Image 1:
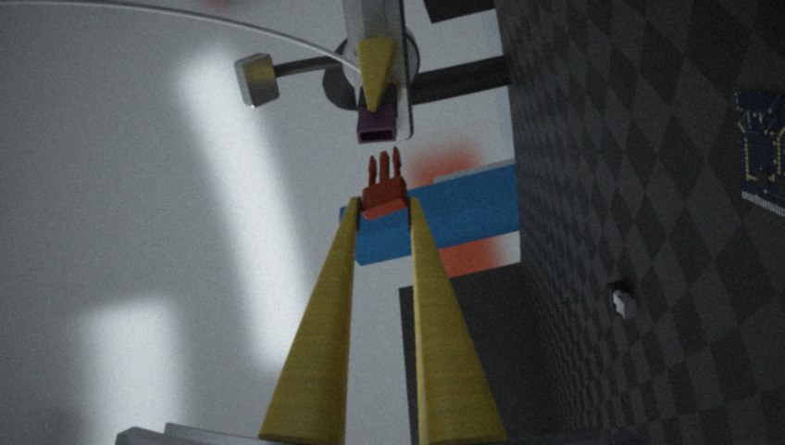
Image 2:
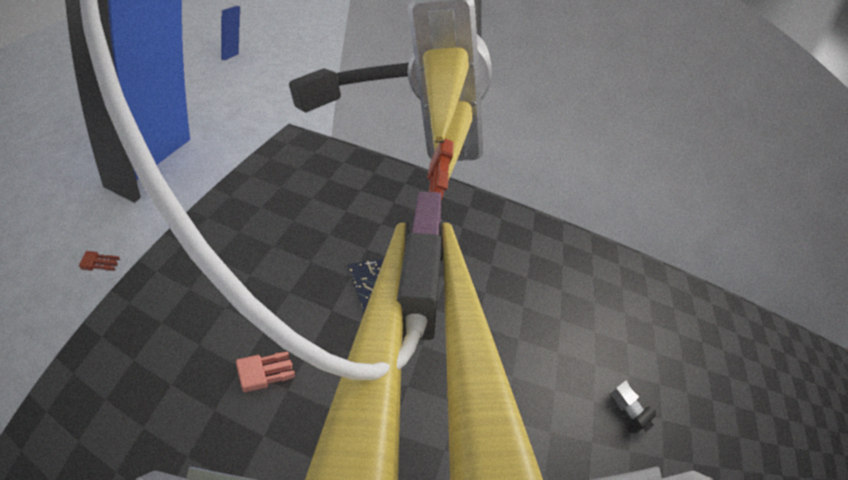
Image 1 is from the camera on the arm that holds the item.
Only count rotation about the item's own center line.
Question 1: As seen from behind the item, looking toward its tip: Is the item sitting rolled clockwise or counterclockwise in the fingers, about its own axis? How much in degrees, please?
Counterclockwise, 27°
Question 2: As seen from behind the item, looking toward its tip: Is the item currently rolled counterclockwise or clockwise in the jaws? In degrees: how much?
Counterclockwise, 27°
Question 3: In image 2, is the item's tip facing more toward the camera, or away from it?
Toward
